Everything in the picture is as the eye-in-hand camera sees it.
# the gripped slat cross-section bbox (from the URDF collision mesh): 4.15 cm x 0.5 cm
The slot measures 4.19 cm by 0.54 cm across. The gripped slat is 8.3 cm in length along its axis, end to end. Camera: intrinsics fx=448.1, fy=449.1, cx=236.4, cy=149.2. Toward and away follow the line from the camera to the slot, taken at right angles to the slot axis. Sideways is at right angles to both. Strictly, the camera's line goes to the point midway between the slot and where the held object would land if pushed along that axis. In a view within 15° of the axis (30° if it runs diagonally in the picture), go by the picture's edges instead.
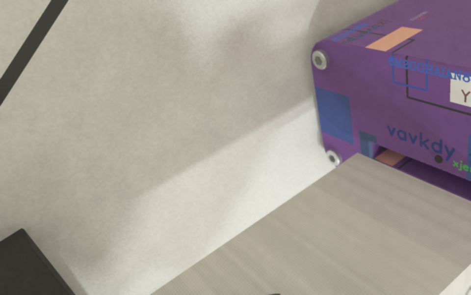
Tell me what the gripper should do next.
It's lined up and straight, so slide it straight in.
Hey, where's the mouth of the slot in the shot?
(438, 179)
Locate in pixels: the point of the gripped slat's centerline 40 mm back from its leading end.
(303, 287)
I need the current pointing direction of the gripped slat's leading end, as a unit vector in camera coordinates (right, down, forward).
[0.79, -0.47, 0.39]
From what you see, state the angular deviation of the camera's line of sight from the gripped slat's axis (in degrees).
51°
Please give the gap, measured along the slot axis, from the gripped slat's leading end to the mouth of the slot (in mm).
5.3 mm
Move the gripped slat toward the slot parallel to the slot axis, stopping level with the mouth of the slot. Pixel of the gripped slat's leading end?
(438, 178)
